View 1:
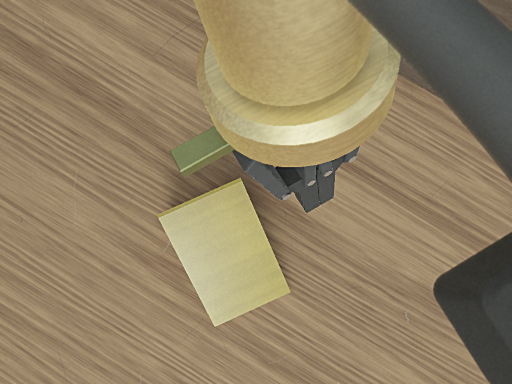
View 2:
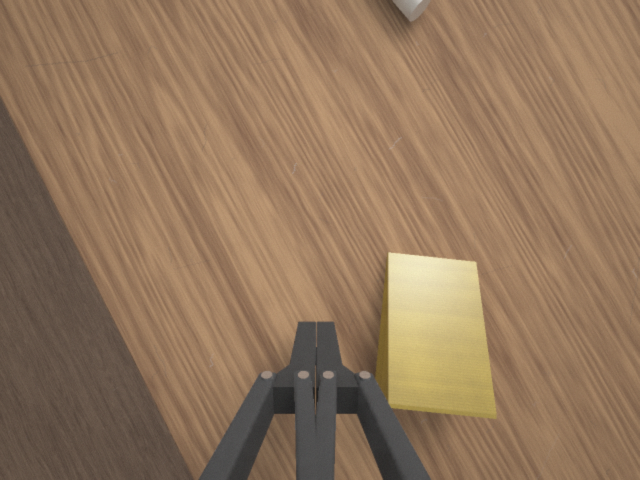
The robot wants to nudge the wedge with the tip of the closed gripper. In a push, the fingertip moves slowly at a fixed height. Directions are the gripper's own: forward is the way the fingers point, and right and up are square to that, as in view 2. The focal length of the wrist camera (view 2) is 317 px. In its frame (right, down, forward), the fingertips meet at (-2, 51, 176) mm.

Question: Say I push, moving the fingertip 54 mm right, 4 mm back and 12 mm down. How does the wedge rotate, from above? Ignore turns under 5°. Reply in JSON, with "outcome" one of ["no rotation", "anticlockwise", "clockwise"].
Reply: {"outcome": "anticlockwise"}

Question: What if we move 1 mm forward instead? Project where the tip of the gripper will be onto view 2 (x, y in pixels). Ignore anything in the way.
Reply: (316, 330)

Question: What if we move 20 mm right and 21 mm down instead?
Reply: (350, 363)
